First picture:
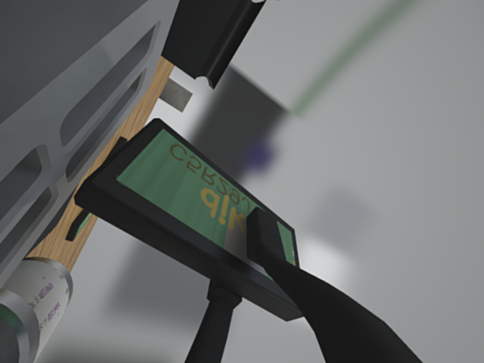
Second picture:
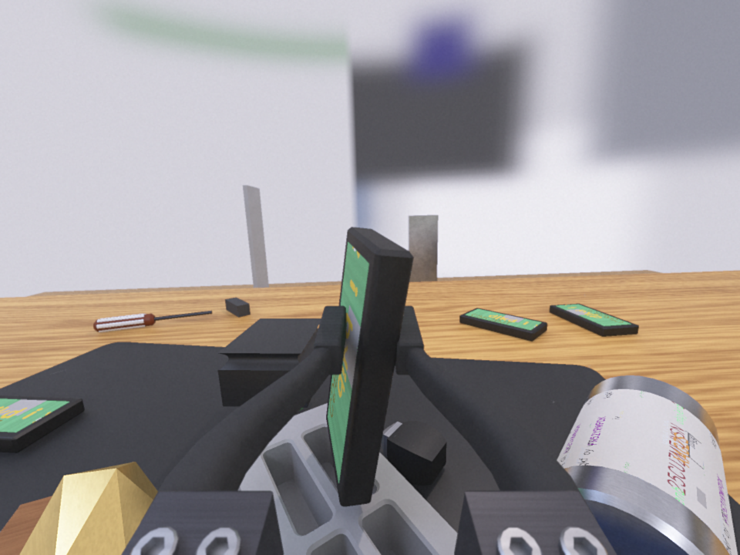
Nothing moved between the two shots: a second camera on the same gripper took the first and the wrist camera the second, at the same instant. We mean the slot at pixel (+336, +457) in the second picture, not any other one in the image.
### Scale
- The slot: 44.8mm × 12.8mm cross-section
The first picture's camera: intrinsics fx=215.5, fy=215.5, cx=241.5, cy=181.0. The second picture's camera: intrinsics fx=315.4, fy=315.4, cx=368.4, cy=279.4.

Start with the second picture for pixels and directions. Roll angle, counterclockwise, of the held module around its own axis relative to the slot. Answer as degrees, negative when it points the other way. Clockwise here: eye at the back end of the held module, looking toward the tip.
-19
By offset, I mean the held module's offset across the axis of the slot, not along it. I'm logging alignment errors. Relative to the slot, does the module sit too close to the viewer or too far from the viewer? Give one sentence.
It sits too close to the viewer.
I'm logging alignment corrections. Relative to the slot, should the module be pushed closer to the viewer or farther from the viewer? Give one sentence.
It should be pushed farther from the viewer.
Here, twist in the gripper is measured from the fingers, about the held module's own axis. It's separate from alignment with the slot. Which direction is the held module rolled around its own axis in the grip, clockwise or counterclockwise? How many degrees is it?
counterclockwise, 14°
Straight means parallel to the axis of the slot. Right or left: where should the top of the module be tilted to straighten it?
left
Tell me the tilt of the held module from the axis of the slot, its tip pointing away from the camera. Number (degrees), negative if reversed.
5
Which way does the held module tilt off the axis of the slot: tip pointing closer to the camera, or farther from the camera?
farther
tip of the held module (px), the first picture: (122, 149)
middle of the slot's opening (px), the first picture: (112, 119)
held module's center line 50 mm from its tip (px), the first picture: (236, 230)
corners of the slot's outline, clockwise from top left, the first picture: (146, 67), (139, 91), (69, 182), (67, 164)
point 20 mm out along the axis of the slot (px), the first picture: (169, 150)
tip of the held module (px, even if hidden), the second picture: (345, 455)
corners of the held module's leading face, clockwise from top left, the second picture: (328, 419), (346, 418), (366, 502), (343, 506)
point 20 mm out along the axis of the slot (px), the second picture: (333, 415)
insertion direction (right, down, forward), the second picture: [0.03, 0.98, 0.21]
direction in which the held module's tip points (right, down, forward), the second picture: [-0.13, 0.95, 0.27]
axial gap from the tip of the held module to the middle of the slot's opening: 7.2 mm
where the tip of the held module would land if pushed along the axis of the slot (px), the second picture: (345, 471)
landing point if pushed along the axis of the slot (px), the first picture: (97, 137)
